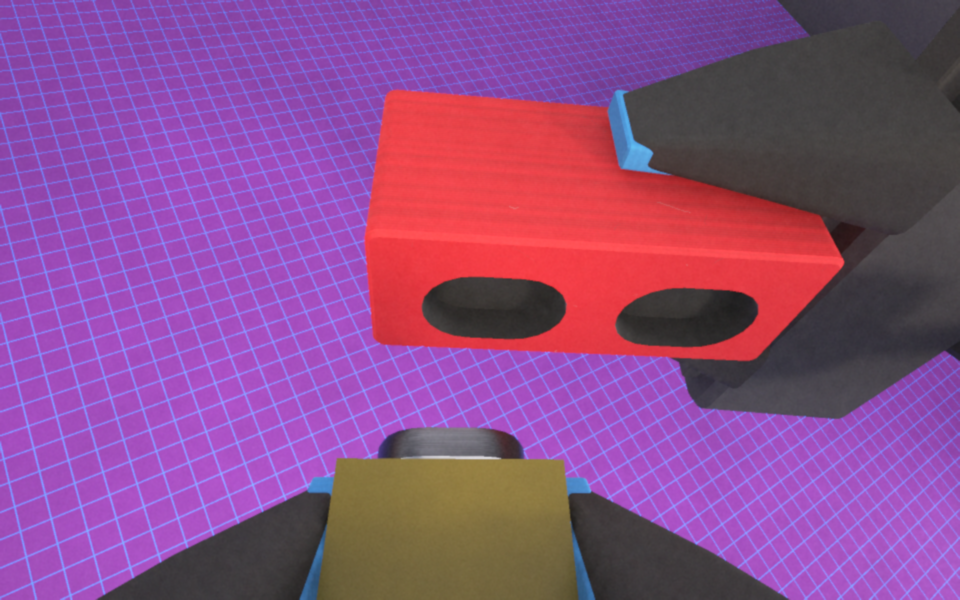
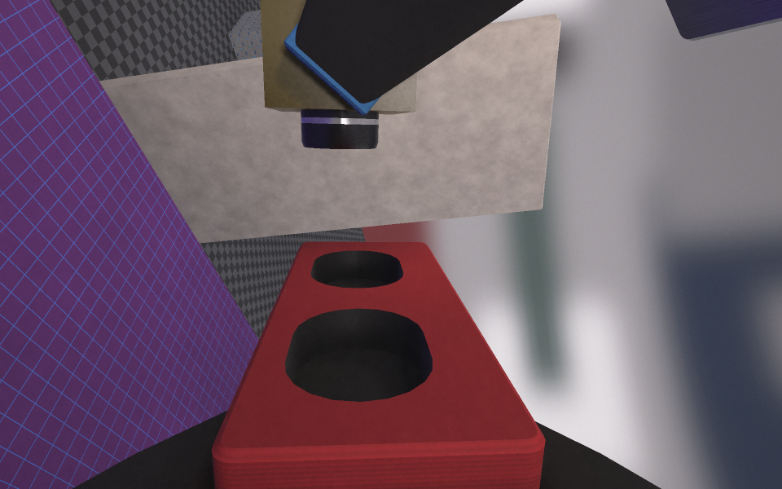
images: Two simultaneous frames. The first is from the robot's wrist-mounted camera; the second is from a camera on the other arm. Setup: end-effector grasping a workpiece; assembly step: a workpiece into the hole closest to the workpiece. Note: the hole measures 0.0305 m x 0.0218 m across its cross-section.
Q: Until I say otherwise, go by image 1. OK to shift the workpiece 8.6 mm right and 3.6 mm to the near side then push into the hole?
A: Not yet. Turn the workpiece 3° clockwise, as seen from its rear end. Then make that move, and guide it straight in.
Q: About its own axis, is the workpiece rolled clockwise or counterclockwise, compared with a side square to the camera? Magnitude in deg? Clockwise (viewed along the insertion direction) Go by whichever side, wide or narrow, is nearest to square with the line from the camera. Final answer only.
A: 0°
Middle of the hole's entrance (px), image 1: (494, 310)
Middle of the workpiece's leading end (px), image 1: (451, 446)
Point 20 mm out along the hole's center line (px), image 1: (497, 396)
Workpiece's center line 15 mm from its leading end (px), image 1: (450, 531)
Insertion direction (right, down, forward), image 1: [-0.01, -0.80, 0.60]
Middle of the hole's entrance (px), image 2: (357, 266)
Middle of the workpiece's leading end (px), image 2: (339, 146)
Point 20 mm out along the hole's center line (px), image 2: (357, 185)
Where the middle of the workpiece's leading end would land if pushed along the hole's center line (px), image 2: (340, 257)
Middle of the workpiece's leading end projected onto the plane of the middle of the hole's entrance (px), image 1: (453, 320)
